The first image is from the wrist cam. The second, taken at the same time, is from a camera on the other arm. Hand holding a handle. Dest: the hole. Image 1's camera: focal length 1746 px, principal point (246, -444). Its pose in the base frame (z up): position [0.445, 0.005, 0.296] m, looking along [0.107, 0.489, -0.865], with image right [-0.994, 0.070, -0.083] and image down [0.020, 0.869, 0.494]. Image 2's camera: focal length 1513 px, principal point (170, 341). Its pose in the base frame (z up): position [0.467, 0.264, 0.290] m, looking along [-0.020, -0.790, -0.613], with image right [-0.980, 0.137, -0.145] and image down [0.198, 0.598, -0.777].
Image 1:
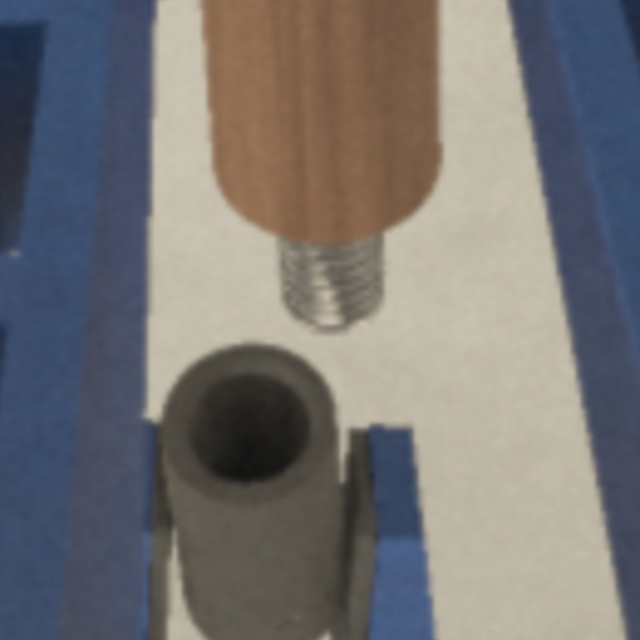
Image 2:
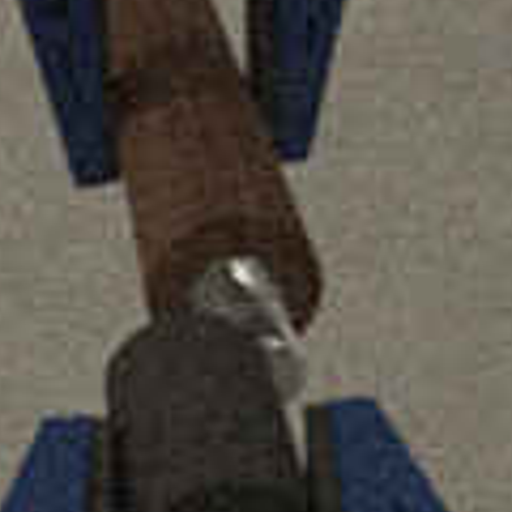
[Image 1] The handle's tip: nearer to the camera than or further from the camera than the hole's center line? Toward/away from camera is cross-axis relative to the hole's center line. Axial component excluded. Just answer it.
further
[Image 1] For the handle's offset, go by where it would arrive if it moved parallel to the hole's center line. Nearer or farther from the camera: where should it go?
nearer
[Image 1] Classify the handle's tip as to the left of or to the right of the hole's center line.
right
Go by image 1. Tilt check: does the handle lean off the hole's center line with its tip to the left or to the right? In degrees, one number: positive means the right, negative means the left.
-1
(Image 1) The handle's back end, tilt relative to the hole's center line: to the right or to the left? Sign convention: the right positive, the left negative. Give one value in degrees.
1
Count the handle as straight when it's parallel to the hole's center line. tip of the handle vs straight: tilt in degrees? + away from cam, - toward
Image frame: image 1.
-3°
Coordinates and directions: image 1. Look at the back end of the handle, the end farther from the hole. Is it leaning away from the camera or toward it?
Away
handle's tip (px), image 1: (332, 294)
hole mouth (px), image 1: (248, 420)
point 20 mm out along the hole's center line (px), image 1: (232, 269)
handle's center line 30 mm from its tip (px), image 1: (321, 41)
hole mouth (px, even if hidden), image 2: (187, 381)
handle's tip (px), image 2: (260, 379)
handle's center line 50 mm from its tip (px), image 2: (197, 163)
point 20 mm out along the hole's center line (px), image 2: (160, 269)
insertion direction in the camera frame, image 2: [0.13, 0.58, -0.80]
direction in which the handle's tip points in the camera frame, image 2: [0.12, 0.55, -0.83]
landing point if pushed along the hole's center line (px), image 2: (274, 425)
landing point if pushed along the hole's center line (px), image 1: (336, 349)
